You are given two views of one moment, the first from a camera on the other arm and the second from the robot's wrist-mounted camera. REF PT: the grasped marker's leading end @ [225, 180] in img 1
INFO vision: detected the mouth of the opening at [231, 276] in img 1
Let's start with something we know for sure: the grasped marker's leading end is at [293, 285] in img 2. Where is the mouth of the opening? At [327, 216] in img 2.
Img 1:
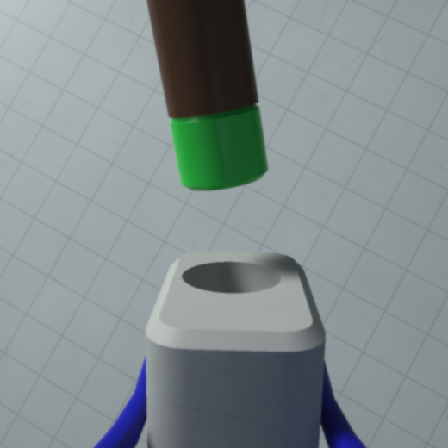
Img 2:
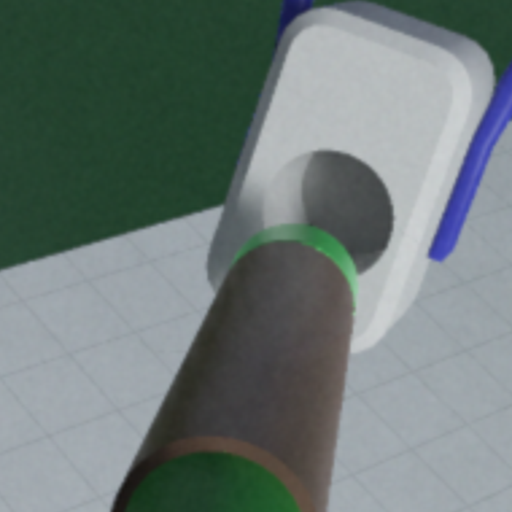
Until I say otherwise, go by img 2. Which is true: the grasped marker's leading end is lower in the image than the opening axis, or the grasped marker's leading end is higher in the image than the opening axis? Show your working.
Leading end at [293, 285], opening at [327, 216]
Gap along the axis ≈ 17.1 mm
Pushed straight in, it lands at [323, 261]
Its miss has a component of 45.1 px toward the bottom of the picture
Scale that way ≈ 7.13 px/mm
Offset = 45.1 / 7.13 = 6.3 mm
Answer: lower

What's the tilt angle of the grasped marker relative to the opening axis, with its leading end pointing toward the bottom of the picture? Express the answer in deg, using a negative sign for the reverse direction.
0

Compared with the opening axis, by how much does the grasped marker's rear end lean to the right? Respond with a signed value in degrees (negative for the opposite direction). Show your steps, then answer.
Leading end at [293, 285]
50 mm back along its center line: [261, 386]
If it were straight, that would be at [173, 380]
The difference has a component of 86.1 px to the right
At about 9.33 px/mm, that's 86.1 / 9.33 = 9.2 mm
Its rear end leans asin(9.2 / 50) = 11° that way, so its leading end points to the left
Answer: 11
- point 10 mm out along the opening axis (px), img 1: [232, 224]
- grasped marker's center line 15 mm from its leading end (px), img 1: [212, 100]
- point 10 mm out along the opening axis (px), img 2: [310, 228]
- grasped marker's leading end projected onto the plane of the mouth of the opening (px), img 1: [223, 266]
